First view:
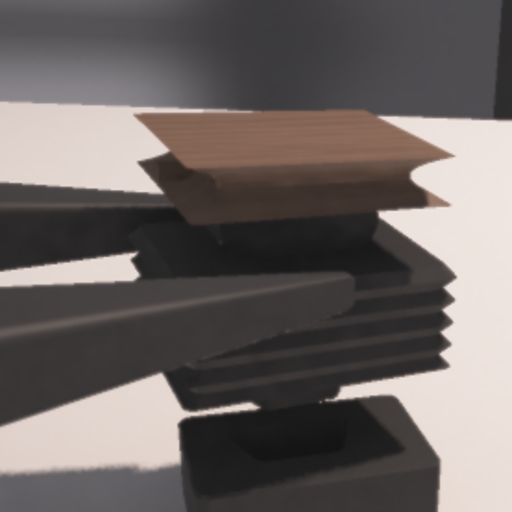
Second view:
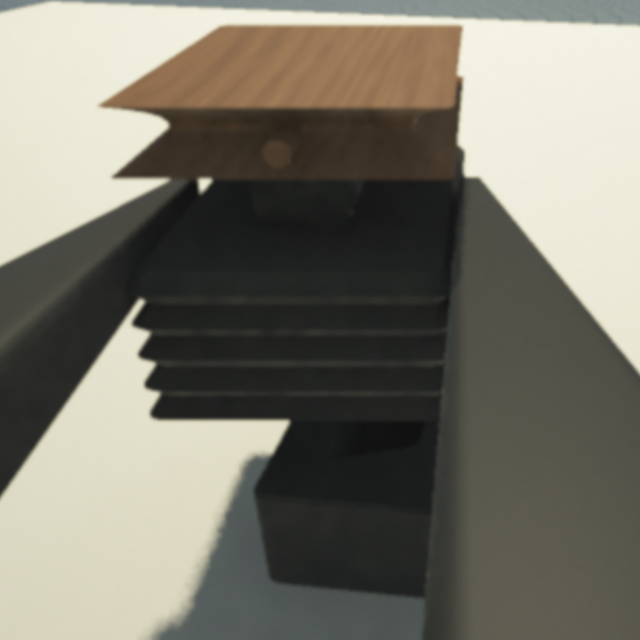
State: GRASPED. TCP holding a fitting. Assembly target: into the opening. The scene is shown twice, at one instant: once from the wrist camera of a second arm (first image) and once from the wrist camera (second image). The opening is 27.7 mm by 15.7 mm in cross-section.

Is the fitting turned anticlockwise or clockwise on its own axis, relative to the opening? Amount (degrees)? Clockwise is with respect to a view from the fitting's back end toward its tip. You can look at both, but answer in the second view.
Anticlockwise, 8 degrees
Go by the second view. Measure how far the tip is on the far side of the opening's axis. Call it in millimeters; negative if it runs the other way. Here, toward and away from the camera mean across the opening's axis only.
4.2
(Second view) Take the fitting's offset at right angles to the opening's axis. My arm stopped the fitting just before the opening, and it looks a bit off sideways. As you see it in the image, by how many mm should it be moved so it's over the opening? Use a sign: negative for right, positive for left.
-7.7 mm
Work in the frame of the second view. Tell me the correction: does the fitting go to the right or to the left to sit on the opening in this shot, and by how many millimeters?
To the right, 7.7 millimeters
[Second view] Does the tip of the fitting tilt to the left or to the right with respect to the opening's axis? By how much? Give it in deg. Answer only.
Left, 2 degrees
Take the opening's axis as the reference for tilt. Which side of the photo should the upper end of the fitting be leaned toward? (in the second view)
The left.
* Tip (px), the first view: (291, 390)
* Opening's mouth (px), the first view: (294, 439)
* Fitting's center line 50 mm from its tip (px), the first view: (290, 173)
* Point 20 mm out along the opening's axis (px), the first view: (292, 357)
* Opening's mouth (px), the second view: (387, 407)
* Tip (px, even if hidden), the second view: (340, 365)
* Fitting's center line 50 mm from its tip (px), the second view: (318, 105)
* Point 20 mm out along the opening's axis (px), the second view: (379, 315)
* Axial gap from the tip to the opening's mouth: 7.9 mm
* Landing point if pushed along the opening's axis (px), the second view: (344, 400)
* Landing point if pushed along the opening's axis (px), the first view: (292, 420)
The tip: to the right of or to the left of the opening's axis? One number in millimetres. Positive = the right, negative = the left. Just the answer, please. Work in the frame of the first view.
-0.4
